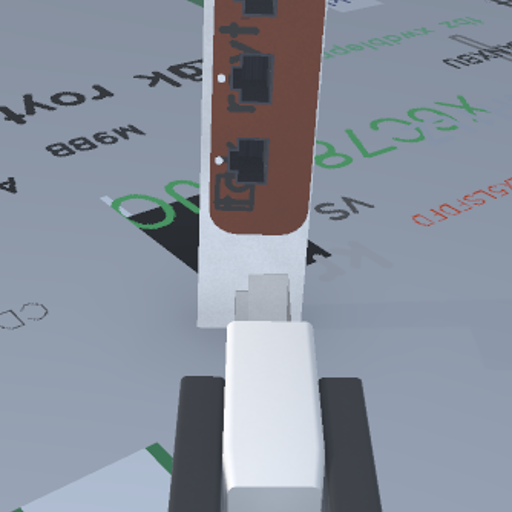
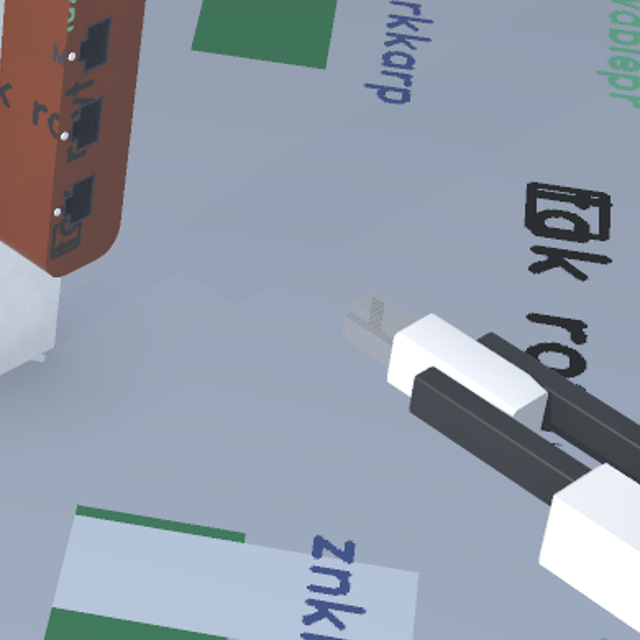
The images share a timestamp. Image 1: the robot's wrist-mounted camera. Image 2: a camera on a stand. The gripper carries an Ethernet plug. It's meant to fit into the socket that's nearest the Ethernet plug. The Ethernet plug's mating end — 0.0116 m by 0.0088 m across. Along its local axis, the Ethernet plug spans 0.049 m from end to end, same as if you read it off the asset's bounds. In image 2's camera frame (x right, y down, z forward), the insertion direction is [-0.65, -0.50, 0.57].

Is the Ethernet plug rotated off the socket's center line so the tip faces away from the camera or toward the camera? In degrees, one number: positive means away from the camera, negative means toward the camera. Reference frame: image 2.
0.7
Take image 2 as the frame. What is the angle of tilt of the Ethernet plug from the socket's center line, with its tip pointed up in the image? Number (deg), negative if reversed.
0.6
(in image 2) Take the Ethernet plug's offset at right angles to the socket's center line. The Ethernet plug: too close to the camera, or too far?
Too far
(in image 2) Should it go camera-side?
Yes.
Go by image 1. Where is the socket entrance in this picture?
[256, 79]
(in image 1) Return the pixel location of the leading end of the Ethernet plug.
[267, 302]
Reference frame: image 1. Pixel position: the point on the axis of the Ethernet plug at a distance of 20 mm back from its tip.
[269, 377]
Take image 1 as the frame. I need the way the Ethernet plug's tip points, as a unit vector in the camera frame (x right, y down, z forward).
[0.00, -0.49, 0.87]
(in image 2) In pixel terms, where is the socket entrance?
[89, 124]
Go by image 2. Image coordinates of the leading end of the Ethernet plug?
[359, 314]
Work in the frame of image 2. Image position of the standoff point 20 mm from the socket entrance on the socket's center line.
[146, 160]
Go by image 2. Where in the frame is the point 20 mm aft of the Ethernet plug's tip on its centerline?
[425, 357]
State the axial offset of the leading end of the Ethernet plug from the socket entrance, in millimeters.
89.0
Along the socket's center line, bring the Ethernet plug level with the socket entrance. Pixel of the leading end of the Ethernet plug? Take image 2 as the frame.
[87, 142]
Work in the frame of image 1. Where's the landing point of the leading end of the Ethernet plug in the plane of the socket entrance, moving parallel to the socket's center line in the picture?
[256, 99]
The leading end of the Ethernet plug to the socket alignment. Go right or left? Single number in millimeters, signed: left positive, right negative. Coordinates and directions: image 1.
-0.3
